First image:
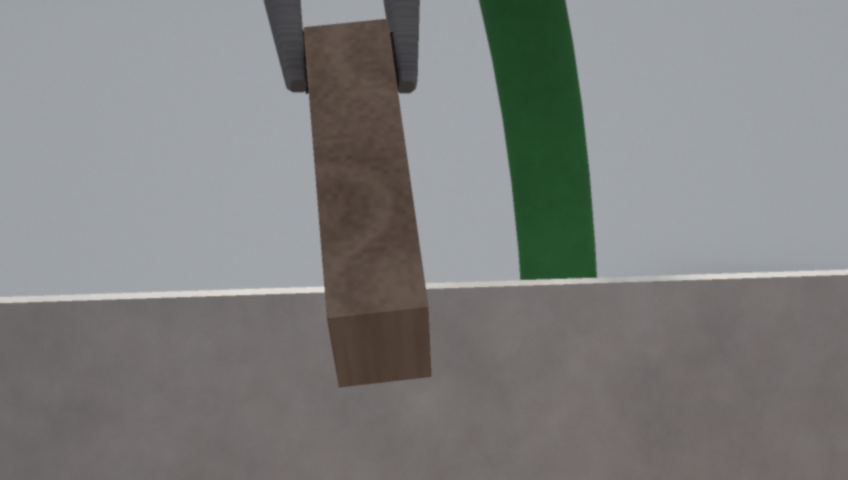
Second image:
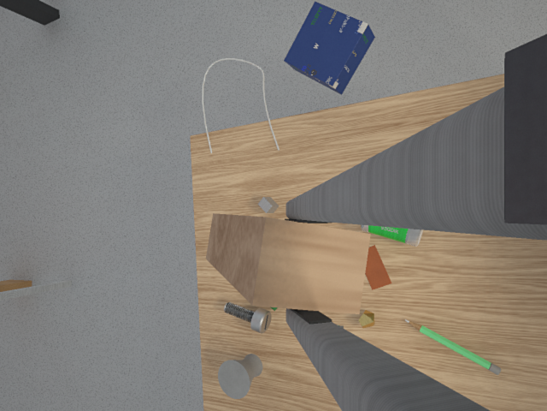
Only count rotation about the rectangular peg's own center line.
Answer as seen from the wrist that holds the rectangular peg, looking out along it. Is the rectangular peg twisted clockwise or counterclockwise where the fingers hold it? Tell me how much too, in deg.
9.2° clockwise
